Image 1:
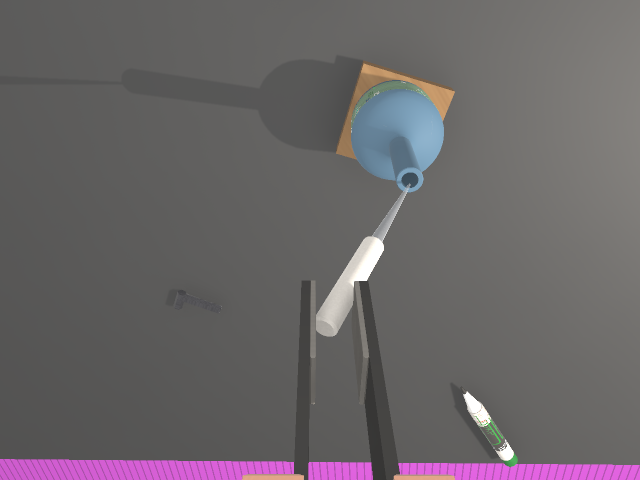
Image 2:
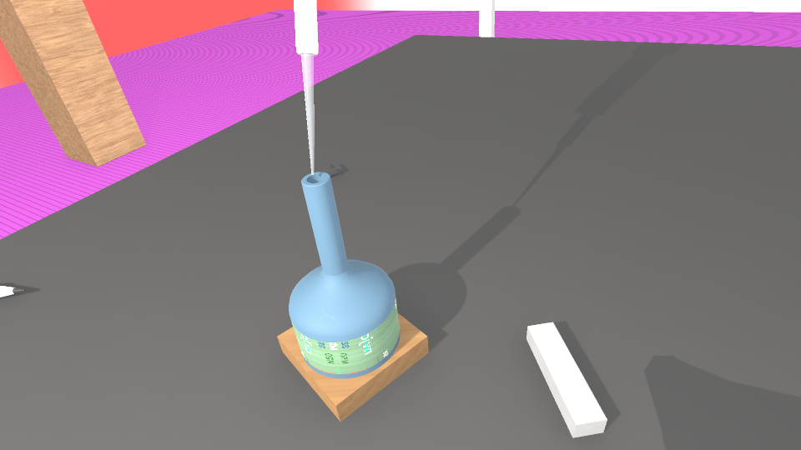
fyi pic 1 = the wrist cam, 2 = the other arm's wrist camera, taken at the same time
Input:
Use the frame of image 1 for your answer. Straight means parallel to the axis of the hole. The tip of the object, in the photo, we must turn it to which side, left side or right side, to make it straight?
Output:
left

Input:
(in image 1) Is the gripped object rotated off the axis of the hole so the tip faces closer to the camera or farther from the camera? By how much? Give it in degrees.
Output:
1° closer

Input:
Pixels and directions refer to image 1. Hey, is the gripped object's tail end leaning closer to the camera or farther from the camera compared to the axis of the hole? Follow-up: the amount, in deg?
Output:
1° farther

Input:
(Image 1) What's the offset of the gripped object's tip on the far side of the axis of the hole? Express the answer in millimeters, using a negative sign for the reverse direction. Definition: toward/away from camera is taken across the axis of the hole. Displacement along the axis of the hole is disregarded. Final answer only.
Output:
1.4

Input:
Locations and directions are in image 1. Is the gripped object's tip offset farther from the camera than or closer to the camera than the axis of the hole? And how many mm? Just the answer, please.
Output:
1.4 mm farther
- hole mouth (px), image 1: (409, 180)
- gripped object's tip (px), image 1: (409, 184)
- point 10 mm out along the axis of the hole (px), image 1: (412, 187)
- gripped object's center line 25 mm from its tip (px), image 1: (394, 209)
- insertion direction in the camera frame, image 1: [0.06, -0.48, 0.88]
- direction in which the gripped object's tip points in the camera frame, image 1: [0.42, -0.57, 0.71]
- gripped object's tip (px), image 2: (312, 174)
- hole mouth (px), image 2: (315, 178)
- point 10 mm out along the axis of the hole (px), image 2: (311, 159)
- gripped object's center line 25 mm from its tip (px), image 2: (310, 120)
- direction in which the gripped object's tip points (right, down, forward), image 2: [0.01, 0.98, 0.19]
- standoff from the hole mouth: 1.6 mm
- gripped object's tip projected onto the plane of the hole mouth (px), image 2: (313, 177)
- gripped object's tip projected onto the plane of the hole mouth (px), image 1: (409, 183)
